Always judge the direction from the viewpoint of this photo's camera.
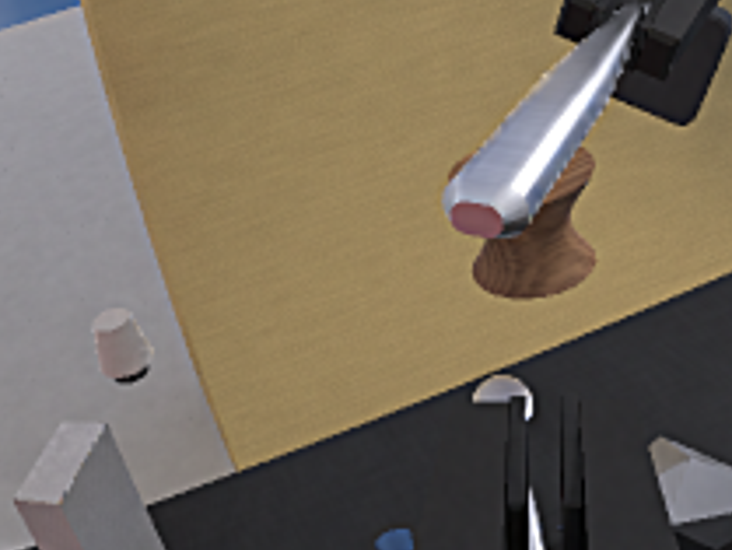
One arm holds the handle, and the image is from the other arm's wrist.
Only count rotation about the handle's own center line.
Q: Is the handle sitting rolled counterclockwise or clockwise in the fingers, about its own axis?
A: Counterclockwise
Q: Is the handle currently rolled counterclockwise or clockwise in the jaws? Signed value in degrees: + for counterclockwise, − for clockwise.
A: 18
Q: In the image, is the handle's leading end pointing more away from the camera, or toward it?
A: Toward
